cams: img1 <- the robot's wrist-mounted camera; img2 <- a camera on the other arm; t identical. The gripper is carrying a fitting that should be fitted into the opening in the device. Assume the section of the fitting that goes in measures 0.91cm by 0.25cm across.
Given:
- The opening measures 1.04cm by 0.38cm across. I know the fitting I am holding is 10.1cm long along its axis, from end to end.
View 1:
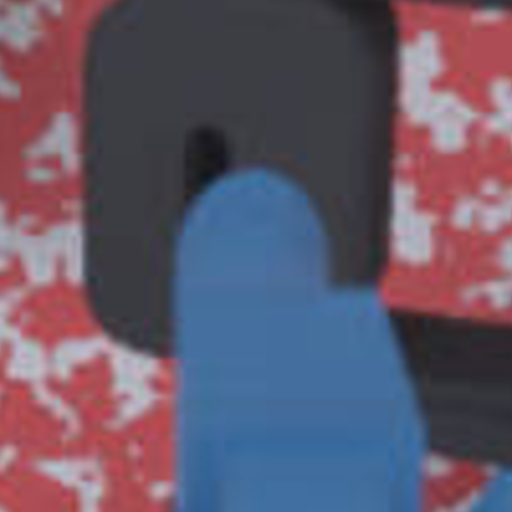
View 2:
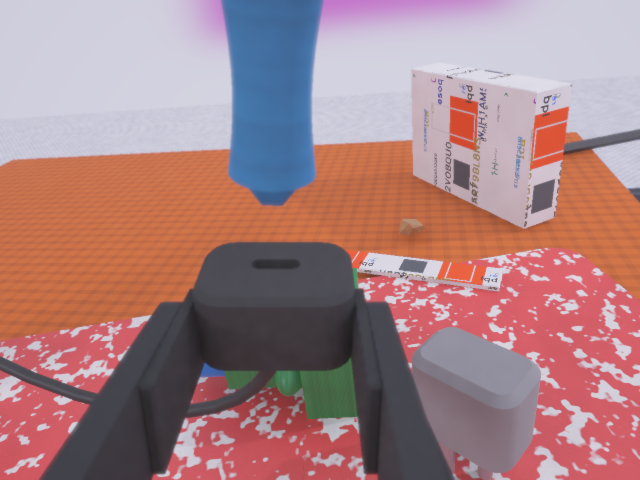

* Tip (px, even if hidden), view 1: (248, 248)
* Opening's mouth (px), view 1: (205, 187)
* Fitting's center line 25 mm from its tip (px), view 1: (263, 341)
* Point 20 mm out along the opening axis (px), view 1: (147, 258)
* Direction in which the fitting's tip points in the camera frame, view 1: [-0.13, -0.29, 0.95]
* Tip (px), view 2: (272, 203)
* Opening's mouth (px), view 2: (275, 264)
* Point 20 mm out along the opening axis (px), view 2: (271, 173)
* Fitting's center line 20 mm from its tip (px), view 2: (272, 100)
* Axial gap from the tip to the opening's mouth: 17.0 mm
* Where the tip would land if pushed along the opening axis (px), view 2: (275, 282)
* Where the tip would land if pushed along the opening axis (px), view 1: (290, 188)
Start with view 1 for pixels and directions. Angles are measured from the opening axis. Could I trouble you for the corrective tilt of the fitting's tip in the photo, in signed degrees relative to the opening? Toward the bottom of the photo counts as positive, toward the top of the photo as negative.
-3°
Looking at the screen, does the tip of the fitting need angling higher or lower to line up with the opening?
Higher
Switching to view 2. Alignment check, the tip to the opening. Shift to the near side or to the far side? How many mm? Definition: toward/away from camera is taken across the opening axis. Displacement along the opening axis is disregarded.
Far side, 7.1 mm
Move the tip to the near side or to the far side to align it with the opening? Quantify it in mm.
Far side, 7.1 mm
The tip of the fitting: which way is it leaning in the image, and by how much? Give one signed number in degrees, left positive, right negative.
2°
